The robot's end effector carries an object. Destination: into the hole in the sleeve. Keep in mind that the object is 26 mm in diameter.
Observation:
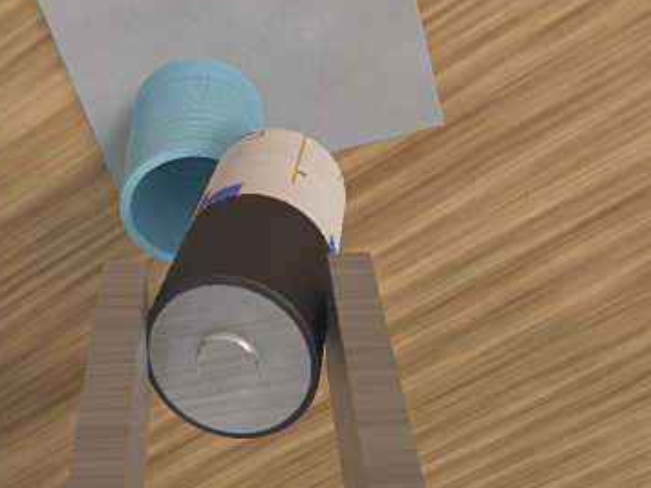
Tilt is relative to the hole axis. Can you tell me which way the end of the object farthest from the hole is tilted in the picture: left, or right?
Left

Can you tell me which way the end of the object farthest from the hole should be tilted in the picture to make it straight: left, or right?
Right

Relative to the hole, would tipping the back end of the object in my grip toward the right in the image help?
Yes

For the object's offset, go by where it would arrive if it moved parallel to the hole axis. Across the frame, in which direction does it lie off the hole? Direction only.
right

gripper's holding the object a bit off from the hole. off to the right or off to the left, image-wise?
to the right

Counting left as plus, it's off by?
-17.5 mm

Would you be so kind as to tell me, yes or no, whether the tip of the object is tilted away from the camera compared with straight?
Yes

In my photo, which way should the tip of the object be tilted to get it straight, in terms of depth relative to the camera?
Toward the camera

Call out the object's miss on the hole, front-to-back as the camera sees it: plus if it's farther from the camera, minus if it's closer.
-13.8 mm

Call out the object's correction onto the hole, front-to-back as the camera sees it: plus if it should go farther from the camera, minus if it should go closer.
+13.8 mm

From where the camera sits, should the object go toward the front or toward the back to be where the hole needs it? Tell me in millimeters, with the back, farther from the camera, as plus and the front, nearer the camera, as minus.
+13.8 mm
